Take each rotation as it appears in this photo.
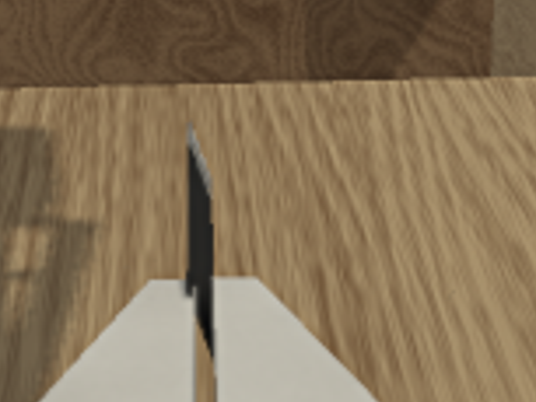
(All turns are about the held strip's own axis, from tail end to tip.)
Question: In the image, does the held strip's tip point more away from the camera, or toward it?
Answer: away
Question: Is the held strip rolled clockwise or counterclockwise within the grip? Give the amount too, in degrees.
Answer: 19 degrees counterclockwise
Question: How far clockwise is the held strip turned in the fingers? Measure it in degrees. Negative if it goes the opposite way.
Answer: -19
